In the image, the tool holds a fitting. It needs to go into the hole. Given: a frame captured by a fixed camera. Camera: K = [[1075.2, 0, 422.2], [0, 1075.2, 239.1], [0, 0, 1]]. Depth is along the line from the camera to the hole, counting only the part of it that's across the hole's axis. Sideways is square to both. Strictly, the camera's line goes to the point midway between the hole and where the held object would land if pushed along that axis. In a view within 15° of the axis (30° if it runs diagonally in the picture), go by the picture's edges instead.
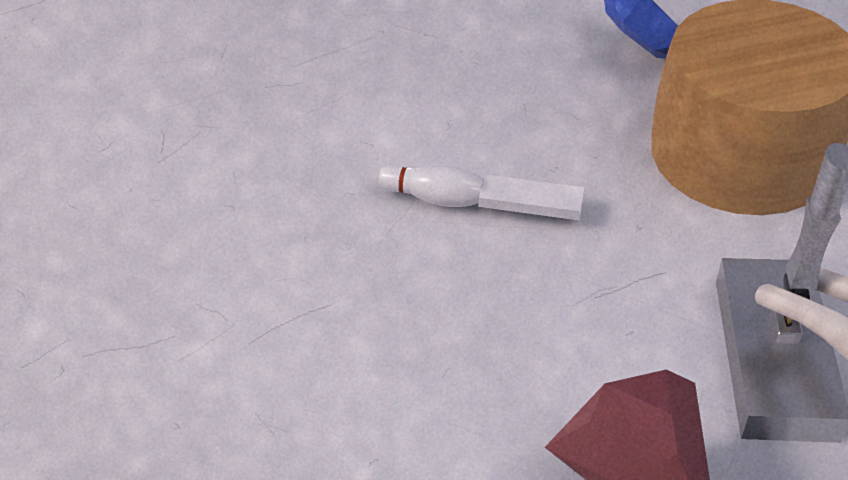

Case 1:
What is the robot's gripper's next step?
It's lined up and straight, so guide it straight in.
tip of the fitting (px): (787,317)
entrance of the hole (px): (787,318)
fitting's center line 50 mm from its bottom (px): (832,182)
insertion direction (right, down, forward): [0.03, 0.69, 0.72]

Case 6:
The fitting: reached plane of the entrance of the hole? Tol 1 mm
yes
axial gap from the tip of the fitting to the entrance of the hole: 0.1 mm
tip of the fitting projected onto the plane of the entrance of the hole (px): (787,317)
